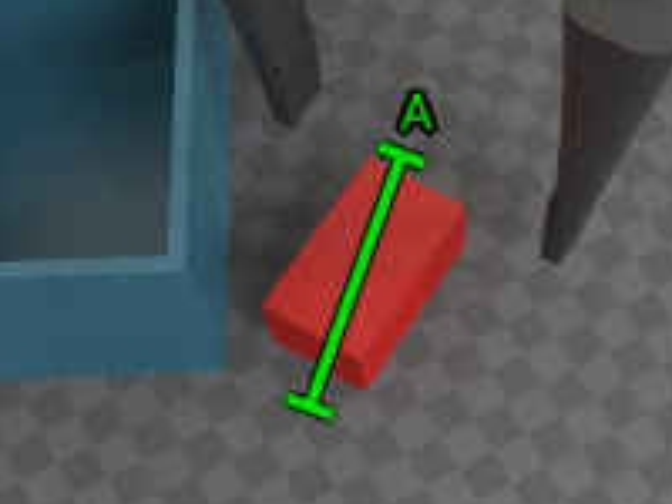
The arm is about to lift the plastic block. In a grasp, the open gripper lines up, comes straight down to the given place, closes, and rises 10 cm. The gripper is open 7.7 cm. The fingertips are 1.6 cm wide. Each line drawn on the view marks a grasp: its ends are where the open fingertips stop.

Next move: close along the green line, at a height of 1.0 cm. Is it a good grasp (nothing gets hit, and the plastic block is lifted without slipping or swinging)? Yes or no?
Yes
